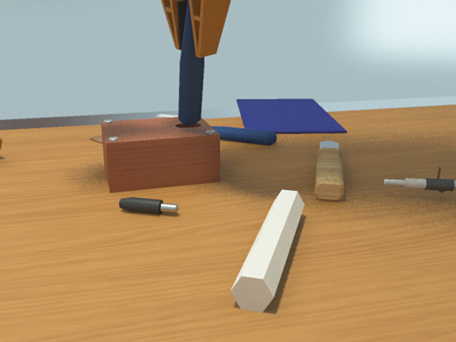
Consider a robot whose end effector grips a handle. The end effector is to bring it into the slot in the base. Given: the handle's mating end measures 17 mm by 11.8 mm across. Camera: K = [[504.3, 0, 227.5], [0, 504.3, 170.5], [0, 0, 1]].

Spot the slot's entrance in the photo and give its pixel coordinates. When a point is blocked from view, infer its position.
(188, 125)
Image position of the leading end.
(189, 122)
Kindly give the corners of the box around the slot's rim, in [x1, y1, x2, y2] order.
[175, 122, 201, 127]
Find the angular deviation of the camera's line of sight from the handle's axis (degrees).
54
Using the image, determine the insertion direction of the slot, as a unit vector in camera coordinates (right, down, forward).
[0.00, 0.95, 0.33]
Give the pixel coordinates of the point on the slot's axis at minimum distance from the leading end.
(188, 118)
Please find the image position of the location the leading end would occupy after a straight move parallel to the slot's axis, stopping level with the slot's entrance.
(189, 129)
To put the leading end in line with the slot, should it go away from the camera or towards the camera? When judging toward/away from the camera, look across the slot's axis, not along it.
away
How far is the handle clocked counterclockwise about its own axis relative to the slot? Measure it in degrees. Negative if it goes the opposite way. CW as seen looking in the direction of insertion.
2
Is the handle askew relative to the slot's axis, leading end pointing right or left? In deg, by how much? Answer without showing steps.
3° left
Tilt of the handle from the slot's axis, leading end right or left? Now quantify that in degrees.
3° left
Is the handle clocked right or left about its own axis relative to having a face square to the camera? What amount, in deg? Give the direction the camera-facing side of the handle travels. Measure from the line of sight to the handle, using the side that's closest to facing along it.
15° right
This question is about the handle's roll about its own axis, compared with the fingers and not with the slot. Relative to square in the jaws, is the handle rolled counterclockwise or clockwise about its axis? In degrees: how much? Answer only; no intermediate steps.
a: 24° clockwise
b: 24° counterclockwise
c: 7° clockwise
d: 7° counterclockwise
a
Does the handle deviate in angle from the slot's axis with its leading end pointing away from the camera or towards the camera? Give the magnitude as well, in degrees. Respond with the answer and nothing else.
23° away
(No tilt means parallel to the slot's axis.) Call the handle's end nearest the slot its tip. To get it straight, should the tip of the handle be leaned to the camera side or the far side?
Lean it 23° to the camera side.
